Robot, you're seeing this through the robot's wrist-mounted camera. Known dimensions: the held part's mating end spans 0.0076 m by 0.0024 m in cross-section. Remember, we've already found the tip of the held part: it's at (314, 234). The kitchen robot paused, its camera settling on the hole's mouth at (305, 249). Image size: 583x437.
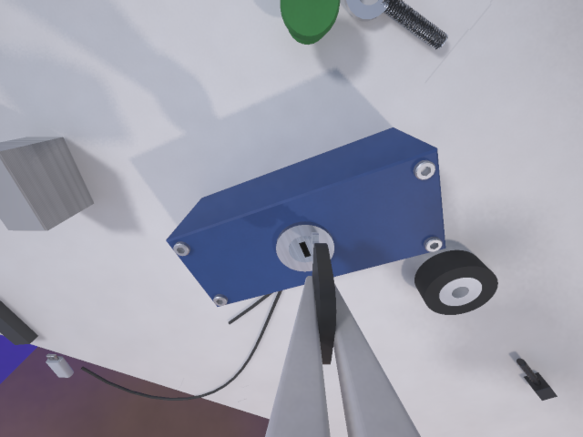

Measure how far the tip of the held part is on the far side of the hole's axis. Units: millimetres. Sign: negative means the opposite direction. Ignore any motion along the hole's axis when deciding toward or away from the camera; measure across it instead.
-7.1
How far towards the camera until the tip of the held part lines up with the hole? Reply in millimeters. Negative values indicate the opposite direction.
-7.1
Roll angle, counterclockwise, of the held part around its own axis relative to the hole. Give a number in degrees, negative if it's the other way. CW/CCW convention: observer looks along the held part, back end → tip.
-21
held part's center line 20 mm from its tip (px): (317, 269)
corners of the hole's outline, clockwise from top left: (298, 243), (304, 241), (311, 255), (305, 257)
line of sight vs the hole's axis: 37°
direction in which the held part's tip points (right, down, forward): [0.03, -0.50, 0.87]
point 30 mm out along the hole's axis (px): (307, 310)
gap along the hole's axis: 0.2 mm
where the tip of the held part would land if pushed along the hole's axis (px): (314, 234)
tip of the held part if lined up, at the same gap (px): (305, 249)
